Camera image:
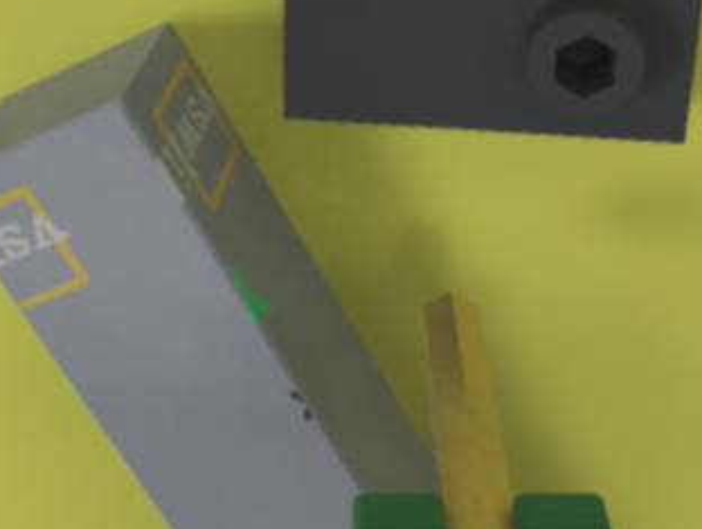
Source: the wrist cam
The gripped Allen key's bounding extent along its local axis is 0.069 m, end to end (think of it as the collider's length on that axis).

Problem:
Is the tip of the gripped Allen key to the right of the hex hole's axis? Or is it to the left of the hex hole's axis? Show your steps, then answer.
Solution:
Tip at [450, 316], hex hole at [585, 66]
Gap along the axis ≈ 6.5 mm
Pushed straight in, it lands at [452, 287]
Its miss has a component of 133.9 px to the left
Scale that way ≈ 7.95 px/mm
Offset = 133.9 / 7.95 = 16.8 mm
So: Left
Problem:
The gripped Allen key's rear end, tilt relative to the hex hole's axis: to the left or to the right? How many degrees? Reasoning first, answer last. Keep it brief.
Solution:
Tip at [450, 316]
30 mm back along its center line: [471, 480]
If it were straight, that would be at [438, 479]
The difference has a component of 33.5 px to the right
At about 9.37 px/mm, that's 33.5 / 9.37 = 3.6 mm
Its rear end leans asin(3.6 / 30) = 7° that way, so its tip points to the left
So: Right, 7°
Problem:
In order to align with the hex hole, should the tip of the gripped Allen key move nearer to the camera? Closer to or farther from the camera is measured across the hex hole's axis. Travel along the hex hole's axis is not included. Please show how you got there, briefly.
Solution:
Tip at [450, 316], hex hole at [585, 66]
Gap along the axis ≈ 6.5 mm
Pushed straight in, it lands at [452, 287]
Its miss has a component of 221.2 px further from the camera
Scale that way ≈ 6.92 px/mm
Offset = 221.2 / 6.92 = 32.0 mm
So: Yes
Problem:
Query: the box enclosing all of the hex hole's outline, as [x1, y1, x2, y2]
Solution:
[554, 36, 618, 96]
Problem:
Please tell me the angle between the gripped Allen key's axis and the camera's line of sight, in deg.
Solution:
35°
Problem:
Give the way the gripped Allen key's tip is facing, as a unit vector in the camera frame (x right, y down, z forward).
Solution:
[0.00, -0.39, 0.92]
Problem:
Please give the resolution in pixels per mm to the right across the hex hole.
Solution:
8.4
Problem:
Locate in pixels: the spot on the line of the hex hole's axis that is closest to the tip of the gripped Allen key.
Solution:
[588, 89]
